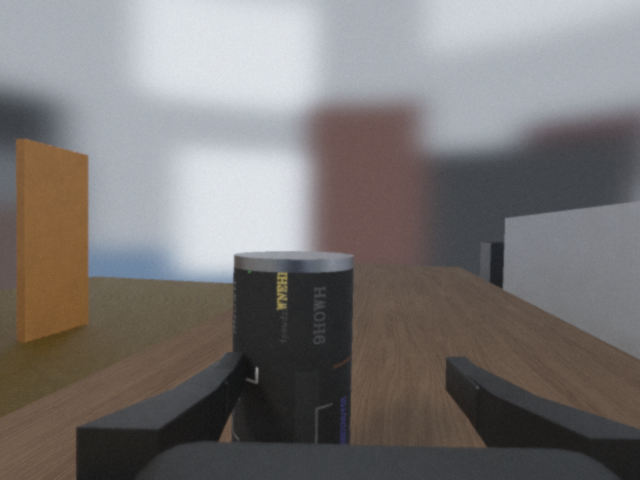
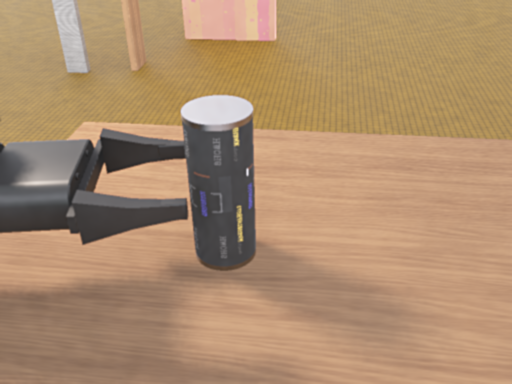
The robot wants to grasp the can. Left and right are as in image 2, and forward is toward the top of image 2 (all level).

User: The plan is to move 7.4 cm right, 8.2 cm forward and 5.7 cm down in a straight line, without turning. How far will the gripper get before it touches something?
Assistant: About 5.6 cm
